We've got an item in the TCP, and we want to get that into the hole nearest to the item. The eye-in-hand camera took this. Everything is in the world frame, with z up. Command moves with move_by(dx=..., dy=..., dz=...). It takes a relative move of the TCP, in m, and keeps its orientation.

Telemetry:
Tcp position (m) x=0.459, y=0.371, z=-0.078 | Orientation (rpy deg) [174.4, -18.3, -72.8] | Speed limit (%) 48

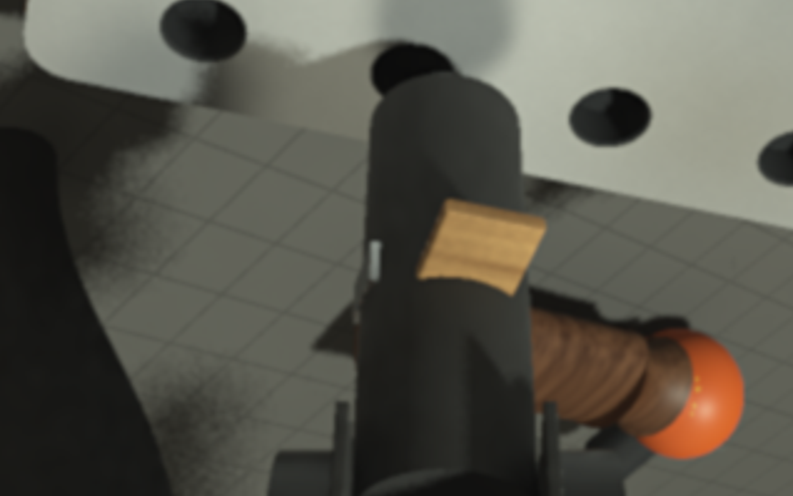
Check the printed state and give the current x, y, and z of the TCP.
x=0.459, y=0.371, z=-0.078
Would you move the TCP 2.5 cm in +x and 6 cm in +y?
move_by(dx=0.025, dy=0.060, dz=0.000)
